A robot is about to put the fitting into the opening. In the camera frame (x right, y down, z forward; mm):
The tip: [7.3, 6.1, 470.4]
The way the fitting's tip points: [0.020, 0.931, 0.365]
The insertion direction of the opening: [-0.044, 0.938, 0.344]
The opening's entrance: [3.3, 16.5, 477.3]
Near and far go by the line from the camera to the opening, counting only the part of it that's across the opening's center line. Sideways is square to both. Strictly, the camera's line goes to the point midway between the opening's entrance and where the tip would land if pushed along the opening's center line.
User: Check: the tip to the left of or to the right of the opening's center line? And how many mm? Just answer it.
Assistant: 3.5 mm right

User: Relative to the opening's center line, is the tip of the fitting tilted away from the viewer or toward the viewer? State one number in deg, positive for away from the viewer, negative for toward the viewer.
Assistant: 1

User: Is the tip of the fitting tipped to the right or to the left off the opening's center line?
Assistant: Right

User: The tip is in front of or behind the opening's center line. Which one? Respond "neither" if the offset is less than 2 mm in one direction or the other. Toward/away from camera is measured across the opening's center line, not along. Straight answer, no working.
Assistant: In front
